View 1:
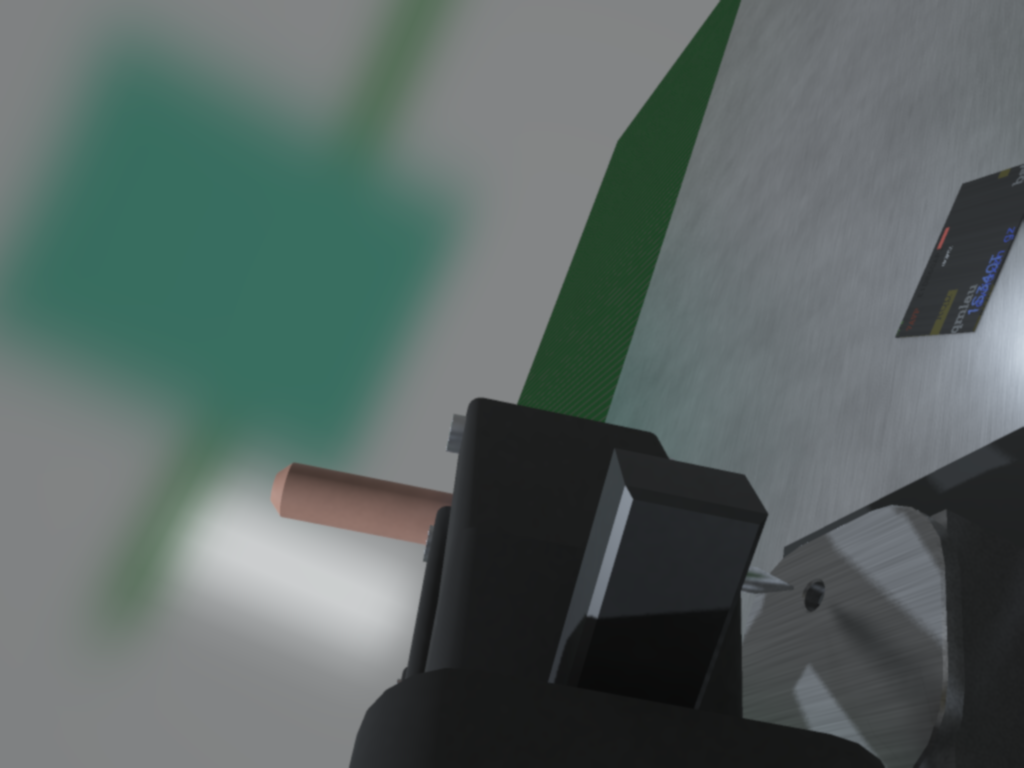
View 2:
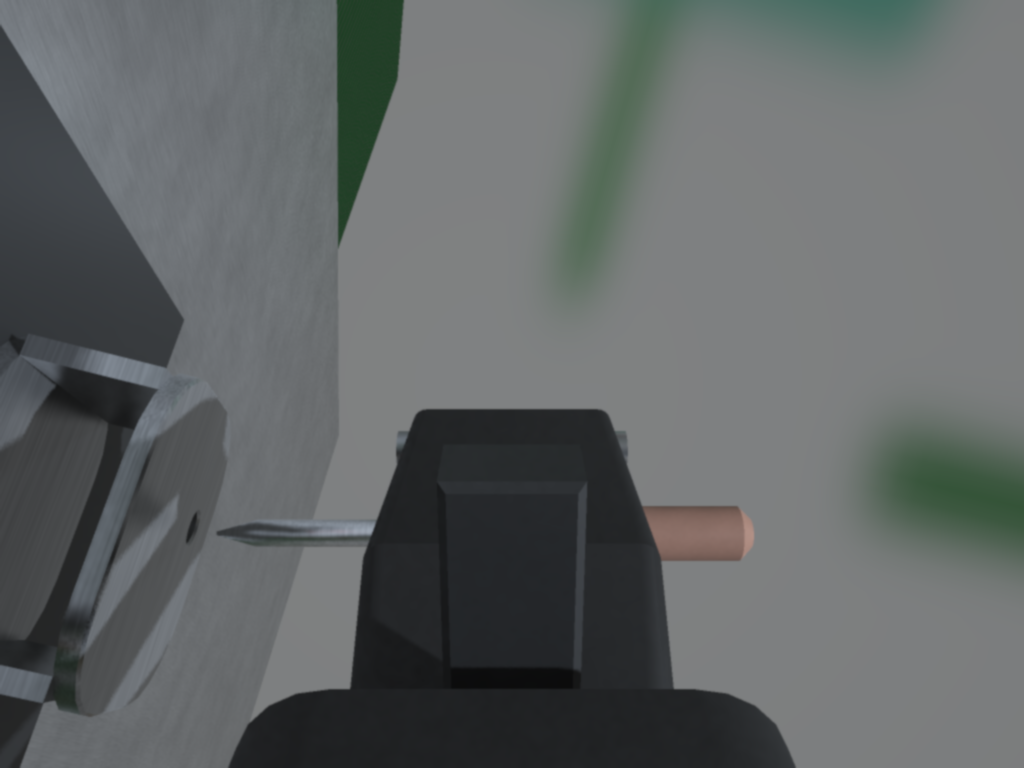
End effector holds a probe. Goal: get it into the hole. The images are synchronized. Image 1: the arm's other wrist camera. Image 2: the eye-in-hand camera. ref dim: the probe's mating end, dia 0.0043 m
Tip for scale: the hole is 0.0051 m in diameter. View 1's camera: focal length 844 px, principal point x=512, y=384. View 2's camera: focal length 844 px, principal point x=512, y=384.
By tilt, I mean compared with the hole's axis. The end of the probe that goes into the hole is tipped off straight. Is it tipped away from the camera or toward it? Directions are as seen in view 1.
toward
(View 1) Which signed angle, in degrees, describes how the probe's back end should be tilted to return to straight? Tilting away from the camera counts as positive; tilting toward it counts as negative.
-6°
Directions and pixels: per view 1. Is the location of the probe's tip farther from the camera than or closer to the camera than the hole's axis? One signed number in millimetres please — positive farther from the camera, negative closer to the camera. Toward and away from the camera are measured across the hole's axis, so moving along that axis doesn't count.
-0.2
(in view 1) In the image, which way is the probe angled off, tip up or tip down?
Tip up
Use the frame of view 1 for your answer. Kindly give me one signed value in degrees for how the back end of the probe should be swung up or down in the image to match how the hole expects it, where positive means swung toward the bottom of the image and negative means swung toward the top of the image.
-14°
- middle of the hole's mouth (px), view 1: x=812, y=595
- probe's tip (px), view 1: x=793, y=588
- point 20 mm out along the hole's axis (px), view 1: x=709, y=546
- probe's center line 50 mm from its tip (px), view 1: x=493, y=529
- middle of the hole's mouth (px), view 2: x=193, y=528
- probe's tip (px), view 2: x=217, y=533
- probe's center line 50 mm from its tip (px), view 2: x=531, y=533
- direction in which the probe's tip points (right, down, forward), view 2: [-1.00, 0.00, 0.00]
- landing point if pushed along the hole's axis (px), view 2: x=192, y=527
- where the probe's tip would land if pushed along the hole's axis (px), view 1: x=812, y=597
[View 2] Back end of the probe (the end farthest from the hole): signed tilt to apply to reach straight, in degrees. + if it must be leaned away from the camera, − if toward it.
8°
